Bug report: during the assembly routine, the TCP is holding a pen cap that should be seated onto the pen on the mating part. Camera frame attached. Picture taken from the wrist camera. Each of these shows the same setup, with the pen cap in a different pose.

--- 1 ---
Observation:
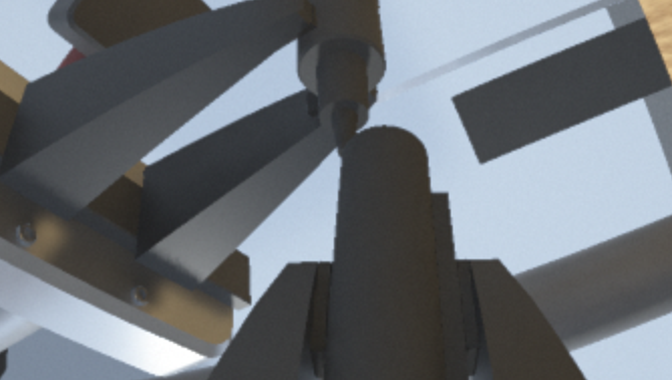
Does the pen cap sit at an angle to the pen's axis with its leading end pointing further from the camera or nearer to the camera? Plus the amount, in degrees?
15 degrees further

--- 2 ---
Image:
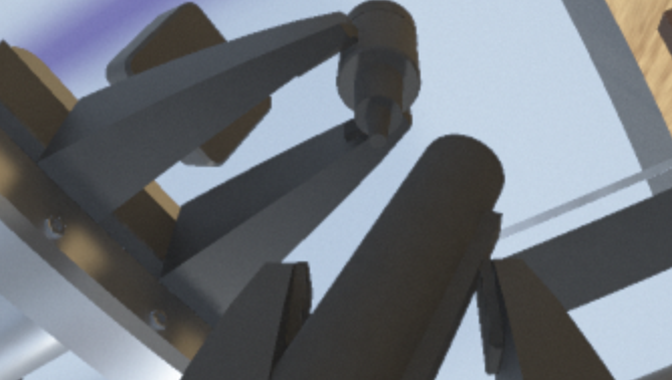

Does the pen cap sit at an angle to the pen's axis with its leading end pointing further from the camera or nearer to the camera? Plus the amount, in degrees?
3 degrees further

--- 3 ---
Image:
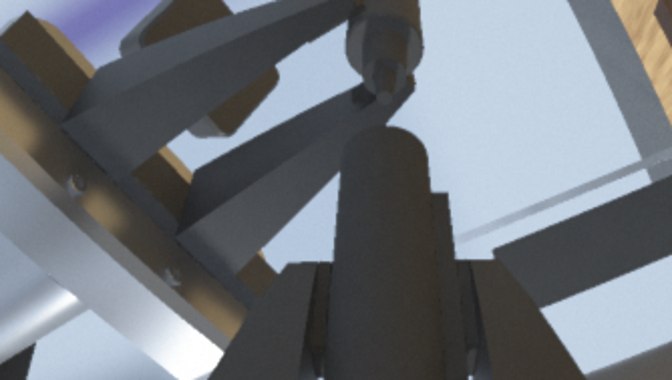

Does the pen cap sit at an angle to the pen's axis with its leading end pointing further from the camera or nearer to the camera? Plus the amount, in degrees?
0 degrees
